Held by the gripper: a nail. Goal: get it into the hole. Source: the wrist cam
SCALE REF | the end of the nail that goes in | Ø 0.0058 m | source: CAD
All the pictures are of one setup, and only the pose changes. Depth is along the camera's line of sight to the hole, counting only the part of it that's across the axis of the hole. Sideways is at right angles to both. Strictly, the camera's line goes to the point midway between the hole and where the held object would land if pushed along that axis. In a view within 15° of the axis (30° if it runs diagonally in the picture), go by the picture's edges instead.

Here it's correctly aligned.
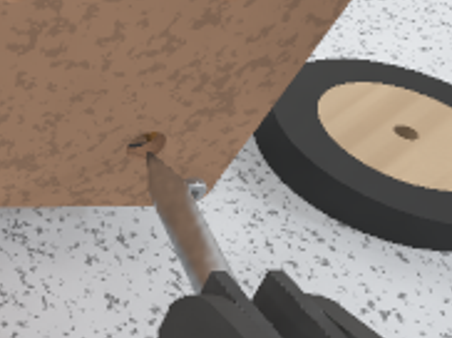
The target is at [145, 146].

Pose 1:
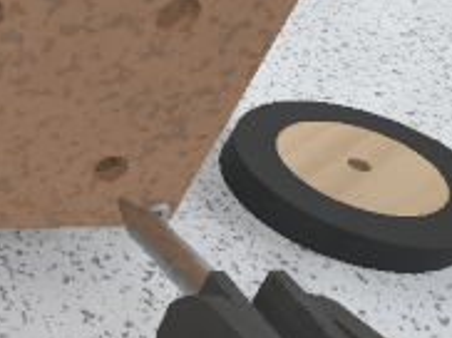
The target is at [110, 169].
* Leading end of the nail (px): [118, 199]
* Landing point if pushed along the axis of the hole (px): [106, 176]

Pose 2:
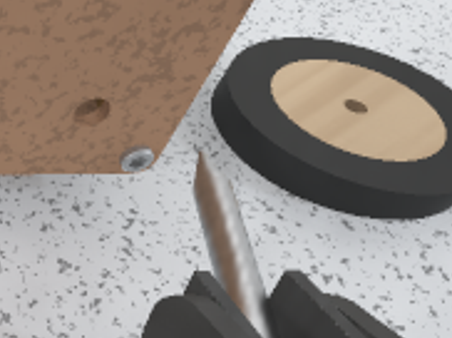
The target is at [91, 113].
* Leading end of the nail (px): [201, 152]
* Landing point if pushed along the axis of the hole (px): [179, 113]

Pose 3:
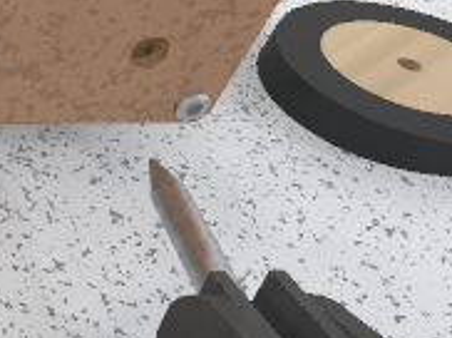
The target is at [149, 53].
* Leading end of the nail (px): [151, 160]
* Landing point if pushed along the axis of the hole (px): [123, 105]

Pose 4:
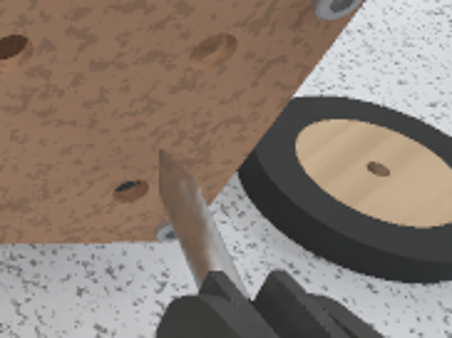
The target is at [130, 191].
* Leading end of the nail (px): [161, 150]
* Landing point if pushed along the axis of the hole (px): [158, 145]

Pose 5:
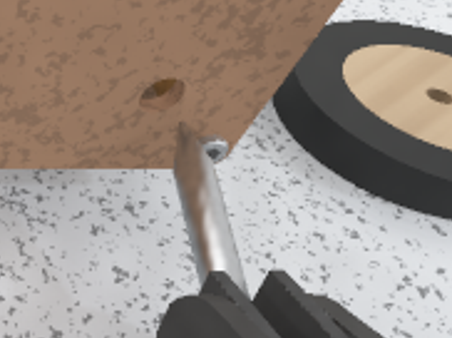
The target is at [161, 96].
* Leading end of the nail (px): [181, 122]
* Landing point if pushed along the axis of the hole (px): [180, 121]

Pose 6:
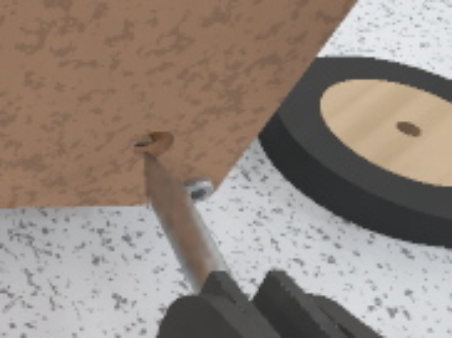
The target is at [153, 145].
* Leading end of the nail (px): [145, 153]
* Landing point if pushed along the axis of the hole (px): [143, 148]

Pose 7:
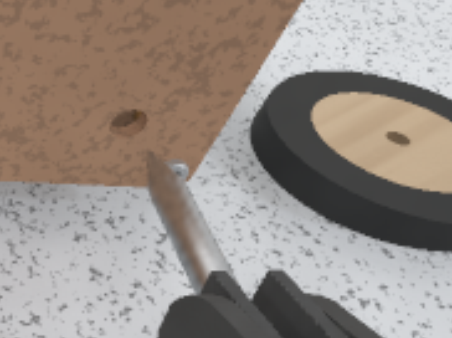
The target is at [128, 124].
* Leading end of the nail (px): [149, 152]
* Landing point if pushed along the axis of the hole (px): [131, 114]
